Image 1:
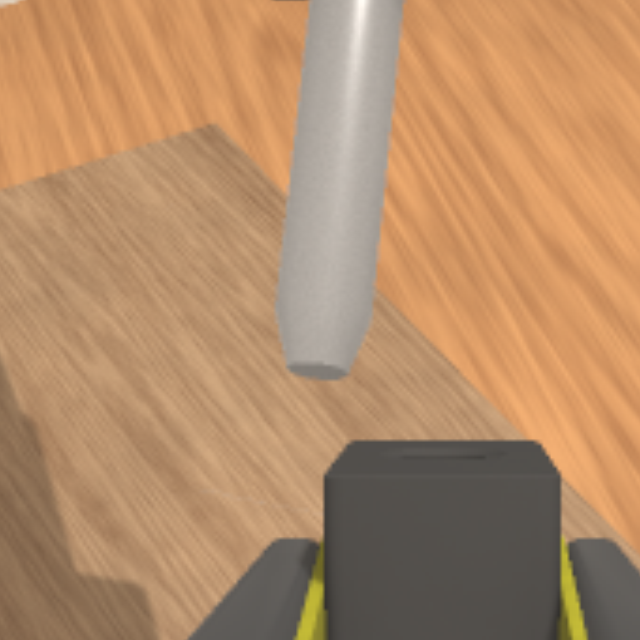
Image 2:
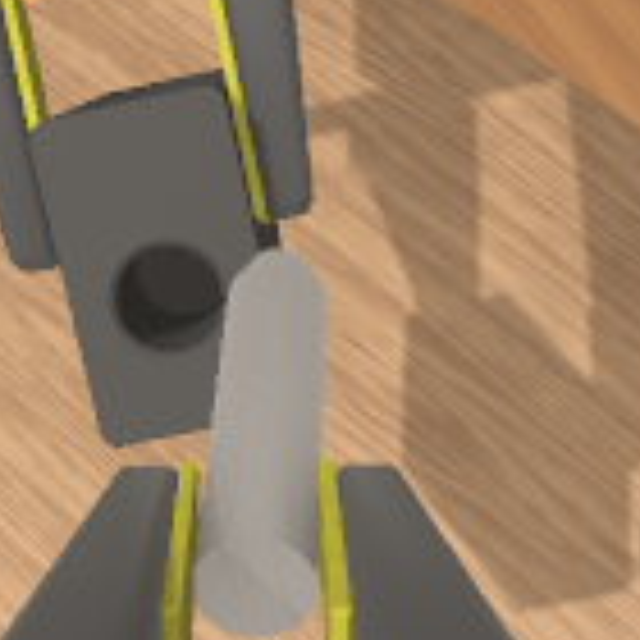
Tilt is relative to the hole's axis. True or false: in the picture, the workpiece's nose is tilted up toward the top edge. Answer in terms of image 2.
True
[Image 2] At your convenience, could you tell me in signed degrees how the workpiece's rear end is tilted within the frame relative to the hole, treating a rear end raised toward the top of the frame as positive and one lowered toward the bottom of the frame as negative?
-19°
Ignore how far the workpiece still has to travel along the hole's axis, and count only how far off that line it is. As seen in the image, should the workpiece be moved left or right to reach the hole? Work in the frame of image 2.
Left
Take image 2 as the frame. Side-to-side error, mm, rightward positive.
13.6 mm
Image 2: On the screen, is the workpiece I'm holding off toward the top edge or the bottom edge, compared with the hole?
top
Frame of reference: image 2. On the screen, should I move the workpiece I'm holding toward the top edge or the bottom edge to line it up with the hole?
bottom
